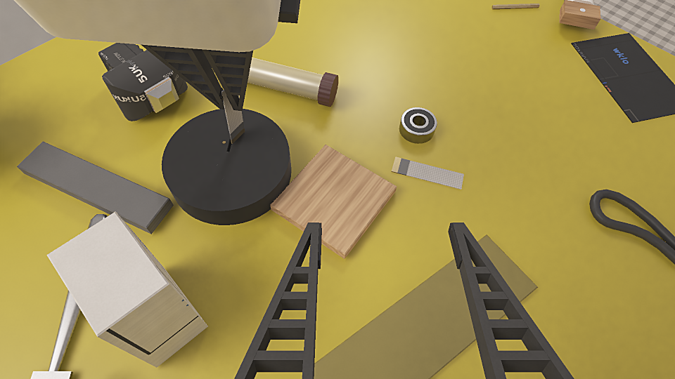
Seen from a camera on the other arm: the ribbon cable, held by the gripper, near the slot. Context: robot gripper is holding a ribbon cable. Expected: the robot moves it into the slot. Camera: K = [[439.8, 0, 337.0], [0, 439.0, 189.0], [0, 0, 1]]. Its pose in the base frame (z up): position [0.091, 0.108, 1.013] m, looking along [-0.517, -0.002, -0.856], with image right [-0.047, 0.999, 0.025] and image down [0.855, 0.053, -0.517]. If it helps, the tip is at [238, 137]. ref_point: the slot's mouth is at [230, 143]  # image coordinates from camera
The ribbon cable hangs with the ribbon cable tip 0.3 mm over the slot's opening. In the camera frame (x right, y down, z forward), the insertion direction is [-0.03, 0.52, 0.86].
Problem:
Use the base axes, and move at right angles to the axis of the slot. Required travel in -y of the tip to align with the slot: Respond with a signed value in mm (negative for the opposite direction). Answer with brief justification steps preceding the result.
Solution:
Move right ≈ -5.6 mm, along [-0.37, 0.93, 0.00]
Move away from the camera ≈ -2.5 mm, along [-0.93, -0.37, 0.00]
y: -5.6 × 0.93 + -2.5 × -0.37 = -4.3 mm
Final answer: +4.3
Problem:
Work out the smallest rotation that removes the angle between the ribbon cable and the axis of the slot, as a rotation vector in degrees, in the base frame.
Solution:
[3, 0, 0]
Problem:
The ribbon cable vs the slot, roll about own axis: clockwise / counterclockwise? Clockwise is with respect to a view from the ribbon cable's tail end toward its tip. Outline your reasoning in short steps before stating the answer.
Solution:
Across its tip, its midline runs from [231, 143] to [244, 131]
Matched to the slot, that would run from [236, 145] to [240, 129]
So it's rolled about 28° clockwise
Final answer: clockwise
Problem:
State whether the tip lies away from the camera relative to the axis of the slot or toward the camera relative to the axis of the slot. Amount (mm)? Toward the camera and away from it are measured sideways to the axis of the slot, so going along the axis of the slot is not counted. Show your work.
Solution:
Tip at [238, 137], slot at [230, 143]
Gap along the axis ≈ 0.3 mm
Pushed straight in, it lands at [238, 137]
Its miss has a component of 3.2 px away from the camera
Scale that way ≈ 1.26 px/mm
Offset = 3.2 / 1.26 = 2.5 mm
Final answer: 2.5 mm away
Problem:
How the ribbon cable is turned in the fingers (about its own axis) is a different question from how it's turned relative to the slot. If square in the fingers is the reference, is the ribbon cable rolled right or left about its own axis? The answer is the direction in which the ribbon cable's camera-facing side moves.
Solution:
left
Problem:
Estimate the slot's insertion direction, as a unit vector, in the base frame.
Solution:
[0.00, 0.00, -1.00]
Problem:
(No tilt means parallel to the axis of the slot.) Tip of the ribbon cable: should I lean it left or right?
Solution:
Right.
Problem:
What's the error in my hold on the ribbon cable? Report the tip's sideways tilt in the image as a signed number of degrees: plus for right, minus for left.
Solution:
-3°
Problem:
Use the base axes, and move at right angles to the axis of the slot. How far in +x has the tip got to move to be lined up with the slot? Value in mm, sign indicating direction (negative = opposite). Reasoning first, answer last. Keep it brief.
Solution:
Move right ≈ -5.6 mm, along [-0.37, 0.93, 0.00]
Move away from the camera ≈ -2.5 mm, along [-0.93, -0.37, 0.00]
x: -5.6 × -0.37 + -2.5 × -0.93 = 4.4 mm
Final answer: +4.4
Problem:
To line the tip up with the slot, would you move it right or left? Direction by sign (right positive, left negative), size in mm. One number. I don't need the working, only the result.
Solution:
-5.6
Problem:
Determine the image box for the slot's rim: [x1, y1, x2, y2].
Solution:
[226, 134, 233, 151]
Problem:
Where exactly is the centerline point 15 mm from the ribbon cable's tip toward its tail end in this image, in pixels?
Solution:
[235, 122]
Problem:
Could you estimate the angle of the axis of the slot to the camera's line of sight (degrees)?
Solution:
39
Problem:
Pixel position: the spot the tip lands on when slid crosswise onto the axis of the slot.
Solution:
[230, 142]
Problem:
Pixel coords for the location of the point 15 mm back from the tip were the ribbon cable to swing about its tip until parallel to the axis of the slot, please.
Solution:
[234, 122]
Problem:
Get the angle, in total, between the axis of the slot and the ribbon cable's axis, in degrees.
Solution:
3
